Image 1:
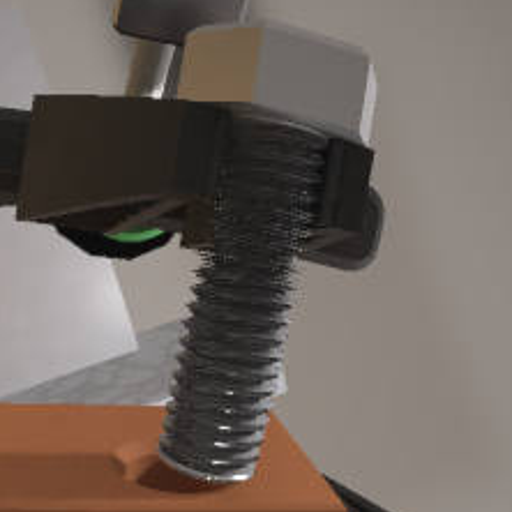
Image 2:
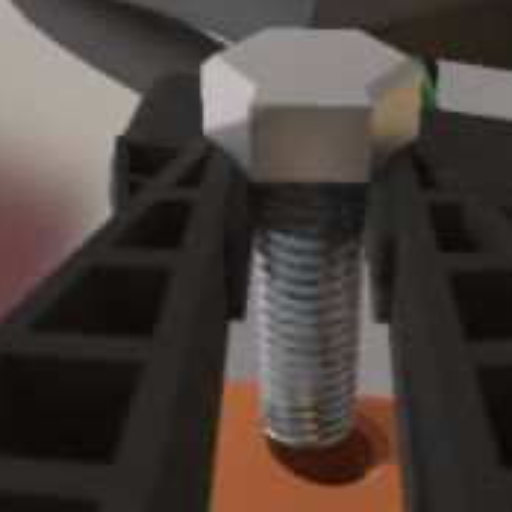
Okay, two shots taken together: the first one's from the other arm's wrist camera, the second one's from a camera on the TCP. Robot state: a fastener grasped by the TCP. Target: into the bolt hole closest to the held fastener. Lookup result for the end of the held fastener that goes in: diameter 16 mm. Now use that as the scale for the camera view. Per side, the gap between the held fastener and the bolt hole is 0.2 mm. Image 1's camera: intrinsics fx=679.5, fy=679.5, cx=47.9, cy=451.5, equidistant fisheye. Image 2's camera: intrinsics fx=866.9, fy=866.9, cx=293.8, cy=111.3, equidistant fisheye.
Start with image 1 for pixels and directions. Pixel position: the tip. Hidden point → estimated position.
(204, 463)
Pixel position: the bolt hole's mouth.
(175, 463)
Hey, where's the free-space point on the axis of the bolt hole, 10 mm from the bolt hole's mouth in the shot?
(180, 403)
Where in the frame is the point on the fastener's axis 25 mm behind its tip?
(241, 303)
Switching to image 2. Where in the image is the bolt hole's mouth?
(328, 442)
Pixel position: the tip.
(307, 416)
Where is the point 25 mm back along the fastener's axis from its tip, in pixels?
(309, 295)
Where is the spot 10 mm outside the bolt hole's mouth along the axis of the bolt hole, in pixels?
(339, 396)
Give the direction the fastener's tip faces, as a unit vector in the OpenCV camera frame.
[0.00, 0.92, 0.40]
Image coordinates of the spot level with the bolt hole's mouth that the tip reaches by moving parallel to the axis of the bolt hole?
(306, 424)
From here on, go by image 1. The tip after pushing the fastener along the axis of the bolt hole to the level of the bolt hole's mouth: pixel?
(203, 474)
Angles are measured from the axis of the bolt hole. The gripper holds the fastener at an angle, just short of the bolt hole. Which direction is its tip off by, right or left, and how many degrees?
Left, 7 degrees
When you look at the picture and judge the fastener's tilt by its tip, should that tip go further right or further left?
The tip should go further right.
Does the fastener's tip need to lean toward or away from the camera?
It needs to lean away from the camera.
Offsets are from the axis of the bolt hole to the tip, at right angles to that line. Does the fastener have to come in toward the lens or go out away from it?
out
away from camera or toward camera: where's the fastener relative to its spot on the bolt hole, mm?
toward camera, 2.9 mm
